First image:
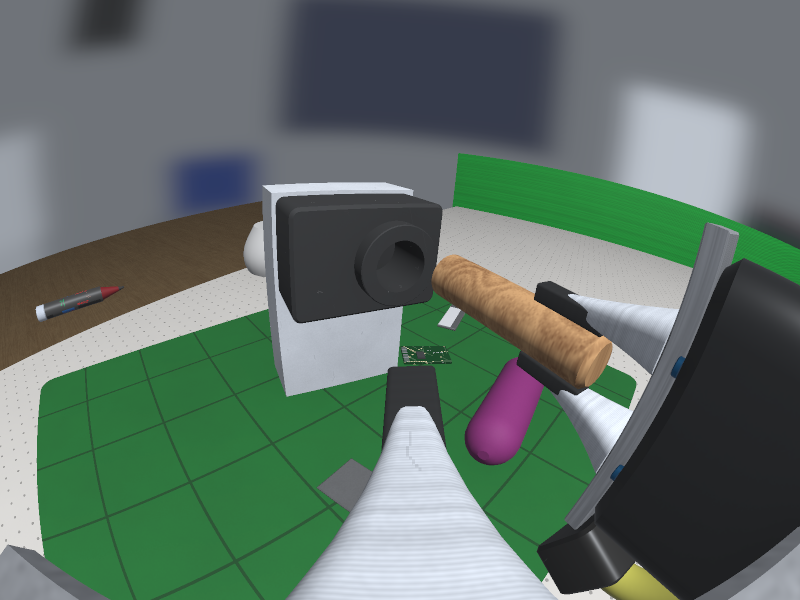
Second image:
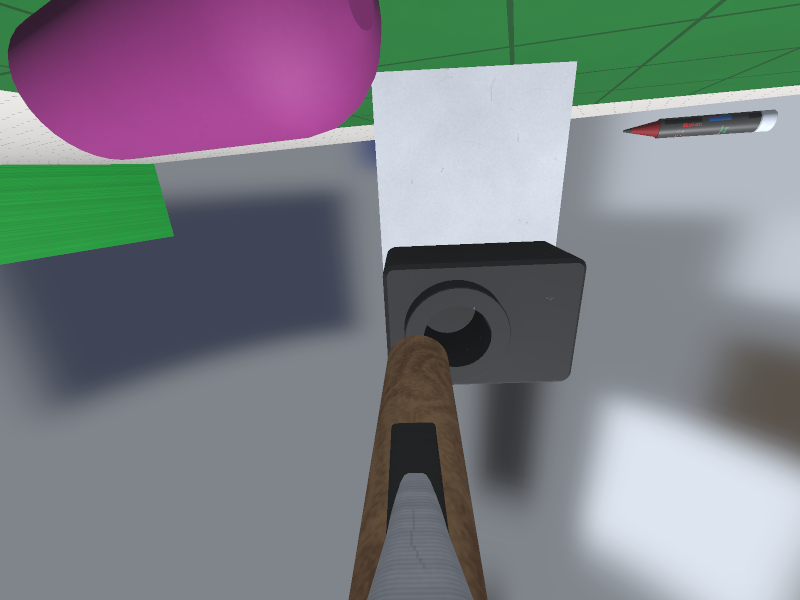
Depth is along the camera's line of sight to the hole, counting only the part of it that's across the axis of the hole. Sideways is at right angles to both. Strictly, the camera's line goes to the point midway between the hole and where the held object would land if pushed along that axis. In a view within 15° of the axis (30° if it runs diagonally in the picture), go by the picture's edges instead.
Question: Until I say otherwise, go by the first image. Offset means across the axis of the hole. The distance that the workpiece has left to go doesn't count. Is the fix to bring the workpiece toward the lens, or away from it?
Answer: Toward the lens, 12.0 mm.
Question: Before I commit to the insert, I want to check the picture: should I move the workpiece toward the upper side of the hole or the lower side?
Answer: Move it toward the lower side in the picture.
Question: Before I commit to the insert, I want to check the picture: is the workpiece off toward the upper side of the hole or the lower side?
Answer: It's off toward the upper side in the picture.
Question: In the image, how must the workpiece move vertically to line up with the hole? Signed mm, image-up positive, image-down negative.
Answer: -7.6 mm
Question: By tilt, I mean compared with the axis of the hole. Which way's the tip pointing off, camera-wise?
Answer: Toward the camera.
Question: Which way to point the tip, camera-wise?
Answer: Away from the camera.
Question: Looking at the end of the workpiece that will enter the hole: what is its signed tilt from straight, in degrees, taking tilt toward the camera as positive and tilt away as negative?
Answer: 2°
